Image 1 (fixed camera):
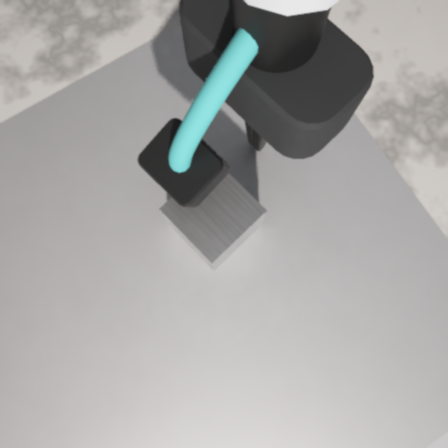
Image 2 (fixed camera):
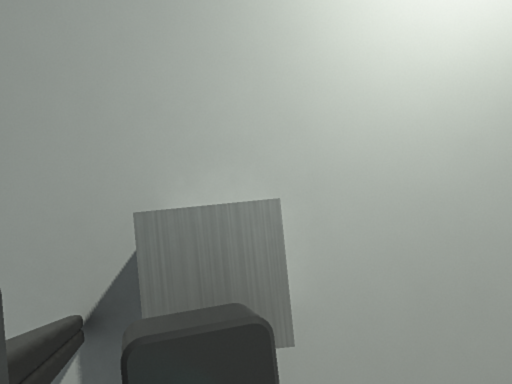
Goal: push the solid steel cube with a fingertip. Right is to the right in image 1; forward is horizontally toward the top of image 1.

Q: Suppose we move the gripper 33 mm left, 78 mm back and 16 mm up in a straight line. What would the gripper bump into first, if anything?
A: The solid steel cube
